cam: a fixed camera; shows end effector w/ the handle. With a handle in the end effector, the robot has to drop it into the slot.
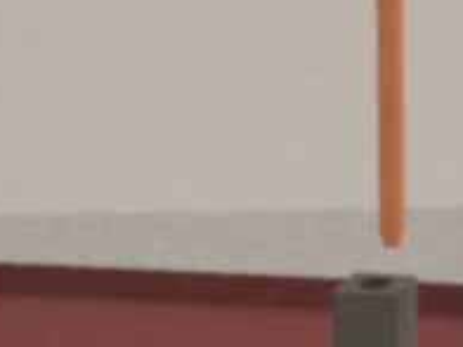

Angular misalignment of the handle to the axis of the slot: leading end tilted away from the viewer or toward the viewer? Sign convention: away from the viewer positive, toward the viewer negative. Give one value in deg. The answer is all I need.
-3
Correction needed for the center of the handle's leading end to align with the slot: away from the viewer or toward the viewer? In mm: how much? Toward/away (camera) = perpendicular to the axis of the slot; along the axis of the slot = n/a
Unclear from this view: probably between 1.0 mm toward and 9.0 mm away. A closer look or another angle would help.
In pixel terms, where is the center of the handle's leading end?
(392, 246)
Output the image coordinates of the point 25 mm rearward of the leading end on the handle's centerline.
(391, 139)
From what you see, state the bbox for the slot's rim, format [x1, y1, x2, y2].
[357, 277, 393, 289]
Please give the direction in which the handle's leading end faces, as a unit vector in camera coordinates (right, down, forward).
[0.01, 0.98, 0.18]
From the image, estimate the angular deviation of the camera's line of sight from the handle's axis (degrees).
81
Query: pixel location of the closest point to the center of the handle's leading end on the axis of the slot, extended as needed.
(375, 245)
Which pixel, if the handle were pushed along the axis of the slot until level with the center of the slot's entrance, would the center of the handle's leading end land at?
(392, 284)
